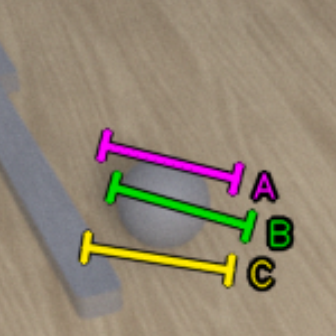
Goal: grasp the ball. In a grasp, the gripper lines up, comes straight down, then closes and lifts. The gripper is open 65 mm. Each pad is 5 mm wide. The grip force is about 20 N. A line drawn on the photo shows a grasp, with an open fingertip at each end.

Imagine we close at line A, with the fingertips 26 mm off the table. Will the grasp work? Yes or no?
No
